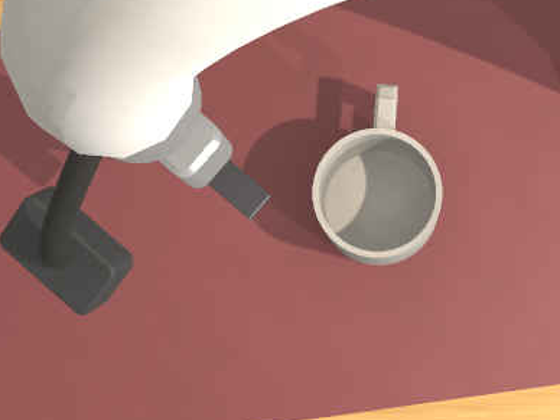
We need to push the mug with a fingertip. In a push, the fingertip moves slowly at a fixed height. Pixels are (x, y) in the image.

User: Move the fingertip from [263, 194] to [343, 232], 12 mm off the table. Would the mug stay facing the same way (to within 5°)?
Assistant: No
